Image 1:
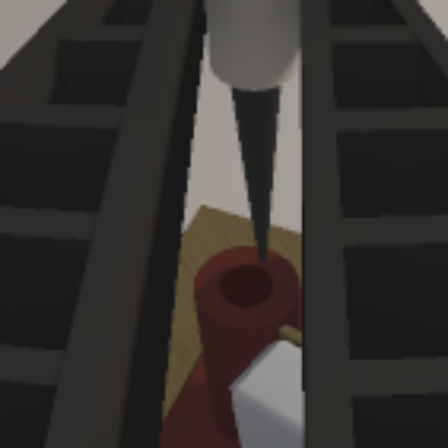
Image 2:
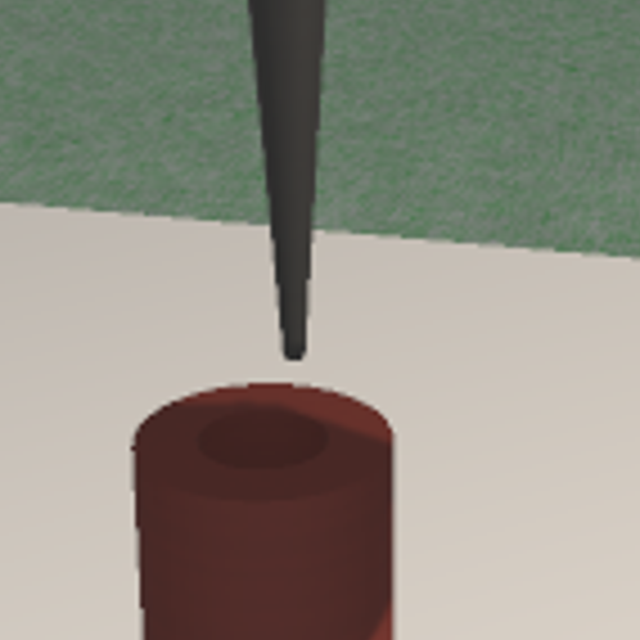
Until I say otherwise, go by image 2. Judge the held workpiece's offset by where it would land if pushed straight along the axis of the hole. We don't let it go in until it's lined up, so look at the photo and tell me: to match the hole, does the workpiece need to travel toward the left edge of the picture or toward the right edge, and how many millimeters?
Toward the left edge, 2.4 mm

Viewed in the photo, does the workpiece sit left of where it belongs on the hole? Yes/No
No

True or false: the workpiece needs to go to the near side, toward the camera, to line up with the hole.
False
